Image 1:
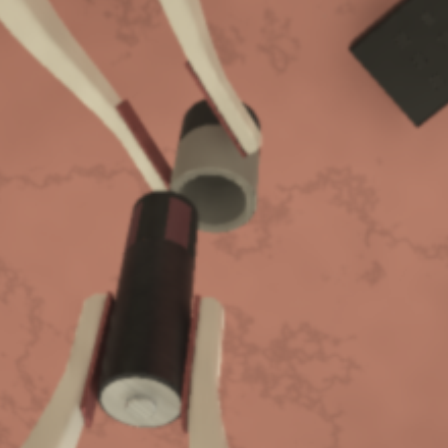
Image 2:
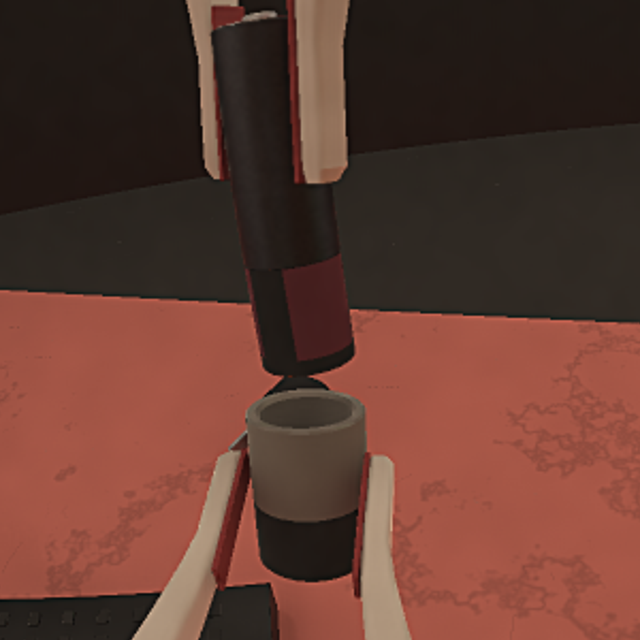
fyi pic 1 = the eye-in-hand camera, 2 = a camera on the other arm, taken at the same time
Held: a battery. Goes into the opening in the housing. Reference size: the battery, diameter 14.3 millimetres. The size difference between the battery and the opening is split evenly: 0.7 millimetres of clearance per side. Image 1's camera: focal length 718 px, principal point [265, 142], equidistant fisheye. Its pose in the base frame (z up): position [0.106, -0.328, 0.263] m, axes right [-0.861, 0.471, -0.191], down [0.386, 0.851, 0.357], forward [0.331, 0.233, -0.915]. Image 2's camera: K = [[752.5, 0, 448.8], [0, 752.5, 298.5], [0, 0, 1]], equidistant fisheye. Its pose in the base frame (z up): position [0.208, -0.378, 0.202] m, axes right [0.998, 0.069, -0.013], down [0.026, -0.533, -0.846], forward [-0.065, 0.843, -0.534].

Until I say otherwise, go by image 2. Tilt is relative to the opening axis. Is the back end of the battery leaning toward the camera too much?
Yes

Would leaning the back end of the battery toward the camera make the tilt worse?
Yes

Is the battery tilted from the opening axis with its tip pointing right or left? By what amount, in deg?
7 degrees right

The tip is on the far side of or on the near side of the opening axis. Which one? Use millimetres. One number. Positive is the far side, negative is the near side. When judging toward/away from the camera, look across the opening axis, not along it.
-11.1

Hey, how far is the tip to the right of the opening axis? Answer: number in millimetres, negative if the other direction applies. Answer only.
+1.0
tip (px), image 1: [165, 216]
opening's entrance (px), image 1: [212, 202]
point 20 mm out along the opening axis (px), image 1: [204, 267]
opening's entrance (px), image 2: [305, 408]
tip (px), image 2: [309, 360]
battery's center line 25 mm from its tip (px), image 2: [283, 197]
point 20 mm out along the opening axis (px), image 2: [300, 294]
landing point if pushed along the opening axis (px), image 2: [313, 434]
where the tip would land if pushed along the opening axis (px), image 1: [172, 178]

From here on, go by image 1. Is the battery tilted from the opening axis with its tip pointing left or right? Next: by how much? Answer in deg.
2 degrees left

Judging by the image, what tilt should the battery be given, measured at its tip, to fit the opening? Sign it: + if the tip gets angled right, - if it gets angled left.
2°
